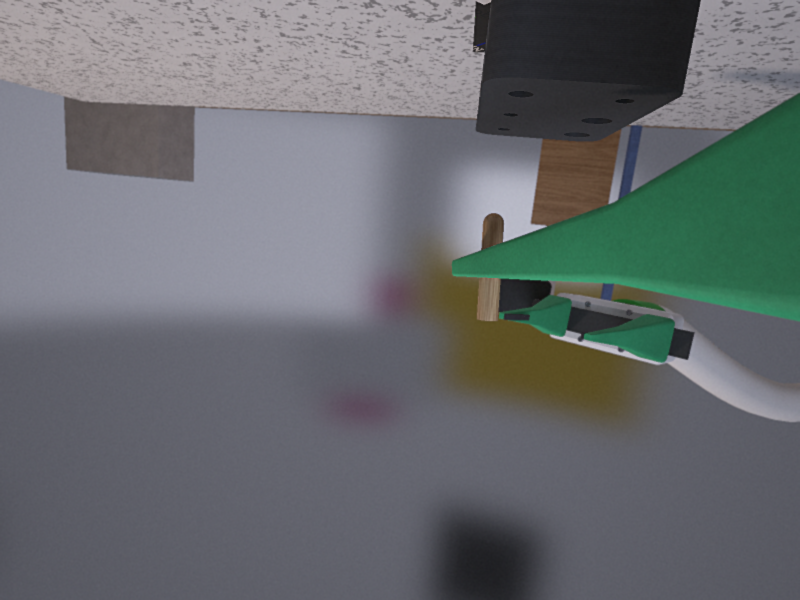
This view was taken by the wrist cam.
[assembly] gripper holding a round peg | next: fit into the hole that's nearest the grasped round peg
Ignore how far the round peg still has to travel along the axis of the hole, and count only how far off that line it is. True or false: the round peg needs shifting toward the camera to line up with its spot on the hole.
False
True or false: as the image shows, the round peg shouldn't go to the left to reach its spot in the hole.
True
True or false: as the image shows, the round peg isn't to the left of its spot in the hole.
False
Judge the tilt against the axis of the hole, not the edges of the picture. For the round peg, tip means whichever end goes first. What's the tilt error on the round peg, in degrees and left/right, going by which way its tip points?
4° left
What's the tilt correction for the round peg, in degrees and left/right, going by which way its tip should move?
4° right
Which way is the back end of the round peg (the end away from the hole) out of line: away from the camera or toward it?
Toward it
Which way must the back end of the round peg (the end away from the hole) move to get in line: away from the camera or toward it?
Away from the camera
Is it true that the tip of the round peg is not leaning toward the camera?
Yes
